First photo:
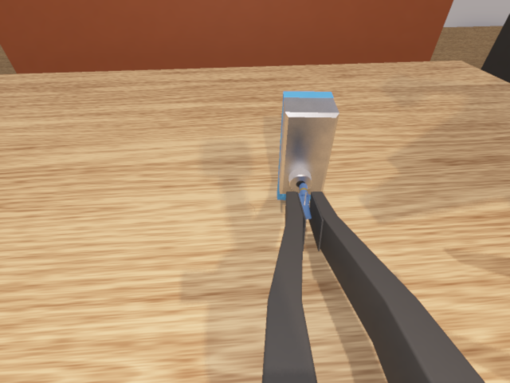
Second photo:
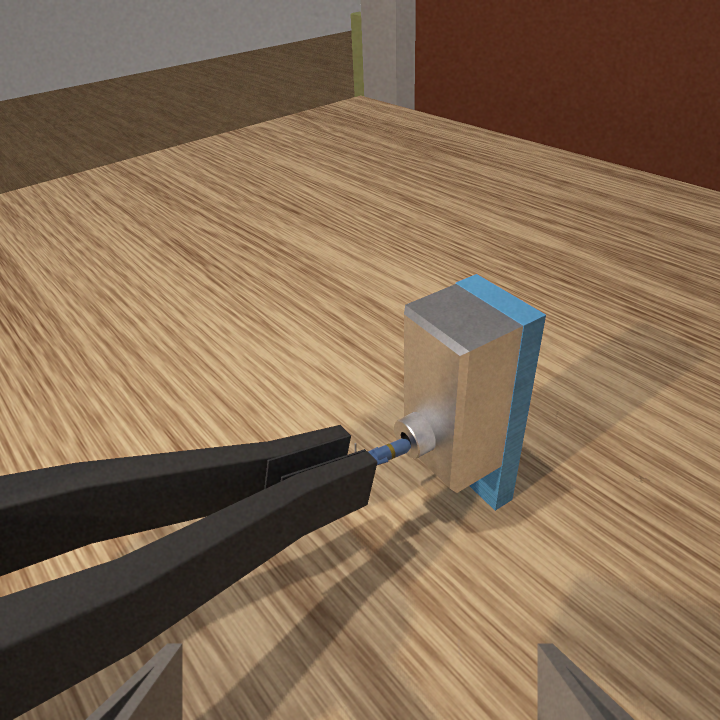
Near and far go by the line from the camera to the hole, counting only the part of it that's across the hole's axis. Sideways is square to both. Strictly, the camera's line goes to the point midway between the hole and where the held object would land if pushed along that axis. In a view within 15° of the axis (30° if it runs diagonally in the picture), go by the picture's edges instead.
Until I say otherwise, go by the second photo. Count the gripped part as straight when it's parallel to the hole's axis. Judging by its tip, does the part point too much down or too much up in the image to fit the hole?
down
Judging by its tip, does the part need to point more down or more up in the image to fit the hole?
up
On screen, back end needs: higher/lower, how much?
Lower, 6°
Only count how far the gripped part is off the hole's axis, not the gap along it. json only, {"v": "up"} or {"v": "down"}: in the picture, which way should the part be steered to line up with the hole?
{"v": "up"}
